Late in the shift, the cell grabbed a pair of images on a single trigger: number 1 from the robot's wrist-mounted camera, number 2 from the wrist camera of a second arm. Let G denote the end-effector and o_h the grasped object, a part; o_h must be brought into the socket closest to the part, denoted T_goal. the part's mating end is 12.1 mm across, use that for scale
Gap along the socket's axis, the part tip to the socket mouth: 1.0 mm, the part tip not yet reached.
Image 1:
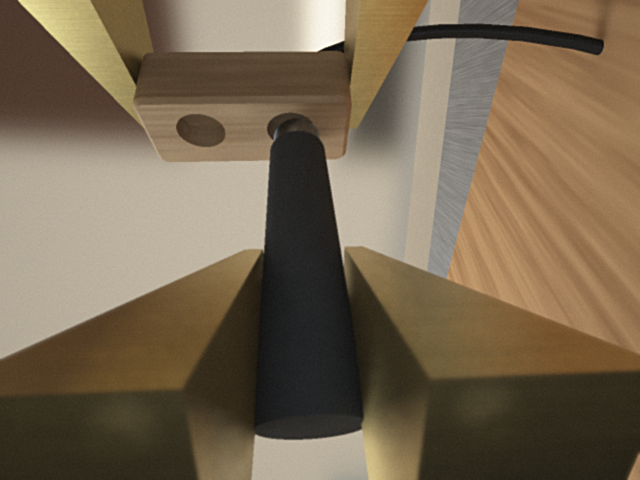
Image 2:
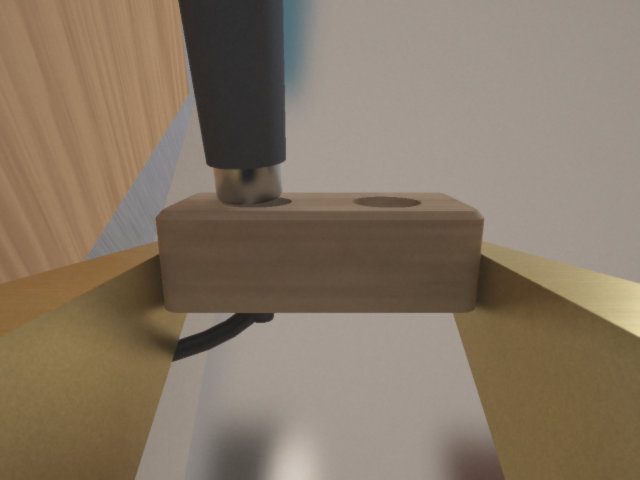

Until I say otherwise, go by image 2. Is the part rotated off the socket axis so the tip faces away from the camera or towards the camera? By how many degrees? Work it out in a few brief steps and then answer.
If it were straight, the part would be seen about 82° from end-on
It's seen about 74° from end-on
Its rear end leans 82 - 74 = 8° towards the camera, so its tip points away from the camera
Final answer: 8° away
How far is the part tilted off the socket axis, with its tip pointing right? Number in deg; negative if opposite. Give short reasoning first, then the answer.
Tip at (250, 195)
30 mm back along its center line: (232, 11)
If it were straight, that would be at (242, 17)
The difference has a component of 8.8 px left
At about 6.27 px/mm, that's 8.8 / 6.27 = 1.4 mm
Its rear end leans asin(1.4 / 30) = 3° that way, so its tip points right
Final answer: 3
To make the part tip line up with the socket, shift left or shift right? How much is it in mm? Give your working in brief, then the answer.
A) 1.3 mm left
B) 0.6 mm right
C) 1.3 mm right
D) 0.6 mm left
Tip at (250, 195), socket at (257, 201)
Gap along the axis ≈ 1.0 mm
Pushed straight in, it lands at (250, 200)
Its miss has a component of 7.2 px left
Scale that way ≈ 5.45 px/mm
Offset = 7.2 / 5.45 = 1.3 mm
Final answer: C
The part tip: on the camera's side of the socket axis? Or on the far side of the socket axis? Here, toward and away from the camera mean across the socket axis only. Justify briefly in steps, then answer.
Image 2: tip at (250, 195), socket at (257, 201)
Image 1: tip at (296, 136), socket at (290, 130)
Let g be the gap along the axis, d the offset away from image 2's camera, and s the offset to the right in image 2
s ≈ -1.3 mm
In image 2 it looks 1.2 mm out along the axis: 0.99 g + 0.16 d = 1.2
In image 1 it looks 1.5 mm out along the axis: 0.74 g + 0.66 d + 0.13 s = 1.5
Solving: g = 1.0 mm, d = 1.4 mm
Final answer: far side
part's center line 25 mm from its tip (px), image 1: (300, 206)
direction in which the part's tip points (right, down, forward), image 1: [-0.07, -0.81, 0.58]
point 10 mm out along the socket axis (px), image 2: (255, 146)
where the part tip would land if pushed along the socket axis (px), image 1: (296, 133)
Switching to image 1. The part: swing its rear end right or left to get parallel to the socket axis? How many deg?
1° left
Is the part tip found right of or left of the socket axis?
right
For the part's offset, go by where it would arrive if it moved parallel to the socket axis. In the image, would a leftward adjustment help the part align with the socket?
Yes
